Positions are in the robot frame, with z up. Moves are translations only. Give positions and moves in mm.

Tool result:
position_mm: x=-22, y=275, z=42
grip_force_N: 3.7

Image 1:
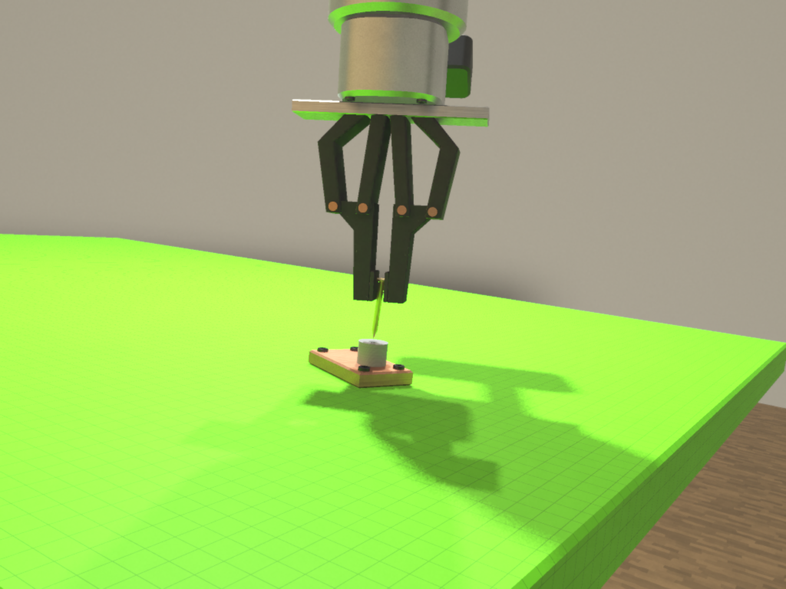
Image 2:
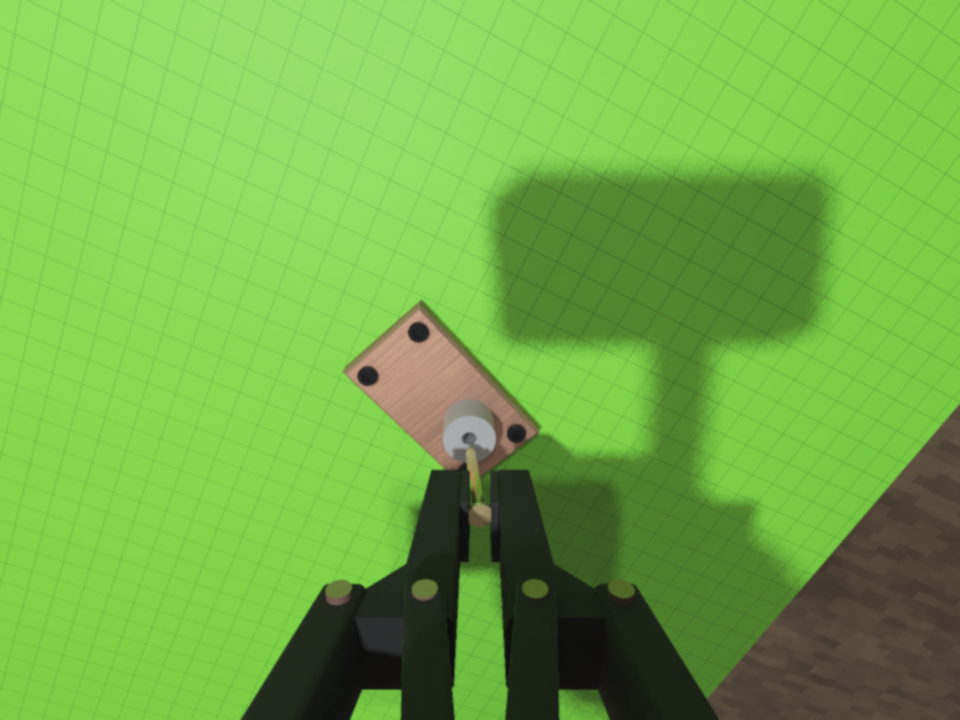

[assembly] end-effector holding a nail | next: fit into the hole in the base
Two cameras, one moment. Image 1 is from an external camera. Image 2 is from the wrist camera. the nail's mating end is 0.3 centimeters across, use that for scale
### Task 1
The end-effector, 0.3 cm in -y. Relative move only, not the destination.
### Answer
x=0, y=-3, z=0
